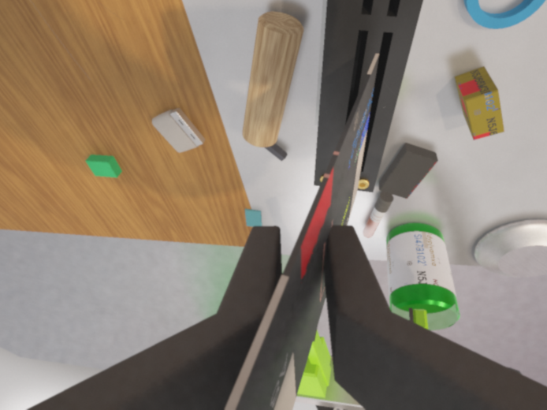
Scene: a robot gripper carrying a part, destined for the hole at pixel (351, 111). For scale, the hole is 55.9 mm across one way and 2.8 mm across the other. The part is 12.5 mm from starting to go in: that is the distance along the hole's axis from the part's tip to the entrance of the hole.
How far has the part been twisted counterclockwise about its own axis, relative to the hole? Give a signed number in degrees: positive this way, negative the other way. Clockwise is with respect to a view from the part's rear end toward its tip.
1.9
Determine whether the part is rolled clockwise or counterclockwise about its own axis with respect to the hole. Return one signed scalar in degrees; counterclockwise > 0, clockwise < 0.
1.9
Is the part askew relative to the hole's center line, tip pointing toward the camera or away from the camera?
away
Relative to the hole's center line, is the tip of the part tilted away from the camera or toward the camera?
away
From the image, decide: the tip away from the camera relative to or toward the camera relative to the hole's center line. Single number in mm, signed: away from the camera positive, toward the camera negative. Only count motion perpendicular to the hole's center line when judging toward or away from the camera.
1
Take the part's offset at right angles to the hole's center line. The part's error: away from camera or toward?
Away from the camera.
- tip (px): [364, 135]
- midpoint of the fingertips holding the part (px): [303, 255]
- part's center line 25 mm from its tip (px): [347, 187]
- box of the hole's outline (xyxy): [338, 30, 368, 170]
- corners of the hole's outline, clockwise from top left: [358, 30], [368, 30], [345, 170], [338, 169]
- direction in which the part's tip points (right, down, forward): [0.32, -0.64, 0.70]
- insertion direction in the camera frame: [0.14, -0.68, 0.72]
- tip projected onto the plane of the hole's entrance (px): [364, 114]
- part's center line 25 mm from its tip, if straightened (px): [364, 191]
